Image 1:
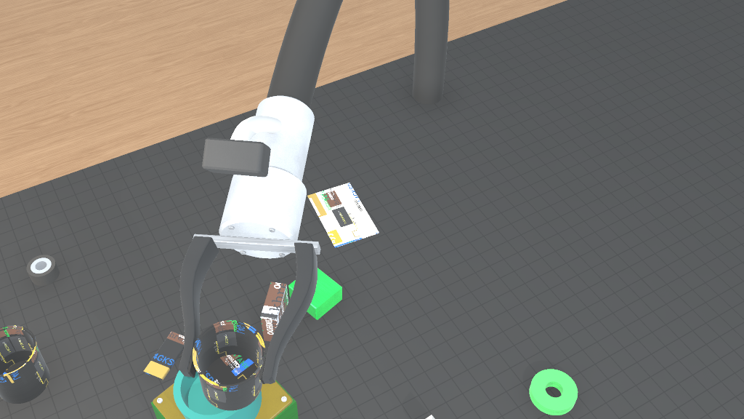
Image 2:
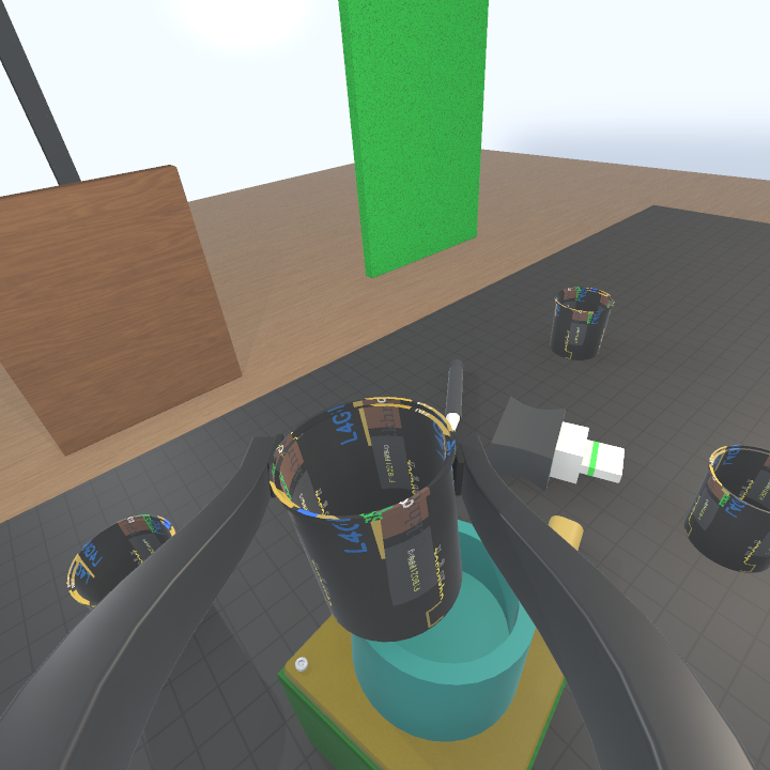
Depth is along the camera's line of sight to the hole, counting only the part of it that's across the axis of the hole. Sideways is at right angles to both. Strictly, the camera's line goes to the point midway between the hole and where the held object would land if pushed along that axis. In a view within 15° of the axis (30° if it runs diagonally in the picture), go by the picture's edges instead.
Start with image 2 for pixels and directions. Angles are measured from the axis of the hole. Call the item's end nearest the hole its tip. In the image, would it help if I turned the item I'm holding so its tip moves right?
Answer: No
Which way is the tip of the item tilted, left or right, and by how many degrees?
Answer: Right, 10.7 degrees
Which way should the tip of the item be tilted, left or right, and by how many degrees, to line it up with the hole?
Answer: Left, 10.7 degrees
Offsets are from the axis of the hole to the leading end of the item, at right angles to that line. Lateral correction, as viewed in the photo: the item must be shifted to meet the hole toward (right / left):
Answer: Right
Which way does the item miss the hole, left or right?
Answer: left
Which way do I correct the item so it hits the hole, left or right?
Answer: right
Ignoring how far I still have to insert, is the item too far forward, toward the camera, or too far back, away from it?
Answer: It's too far forward.
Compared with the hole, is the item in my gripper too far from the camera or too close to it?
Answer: It's too close to the camera.
